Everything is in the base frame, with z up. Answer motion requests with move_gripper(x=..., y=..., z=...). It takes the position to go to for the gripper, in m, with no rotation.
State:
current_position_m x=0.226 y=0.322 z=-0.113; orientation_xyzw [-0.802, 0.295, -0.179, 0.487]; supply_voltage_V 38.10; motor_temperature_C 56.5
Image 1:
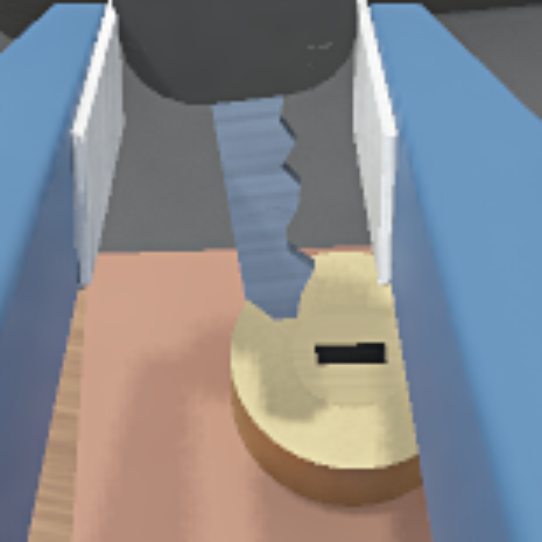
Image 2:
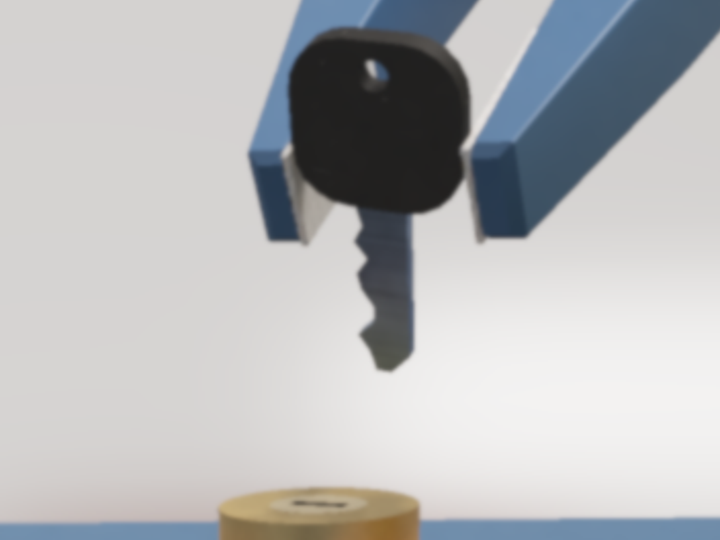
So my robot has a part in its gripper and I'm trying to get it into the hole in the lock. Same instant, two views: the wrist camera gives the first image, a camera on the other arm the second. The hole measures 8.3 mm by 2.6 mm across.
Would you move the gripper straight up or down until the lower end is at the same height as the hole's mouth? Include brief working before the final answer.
Now at x=0.226 y=0.322 z=-0.113
Move by x=0.000 y=0.000 z=-0.019
x: 0.226 + 0.000 = 0.226
y: 0.322 + 0.000 = 0.322
z: -0.113 - 0.019 = -0.132
=> move_gripper(x=0.226, y=0.322, z=-0.132)
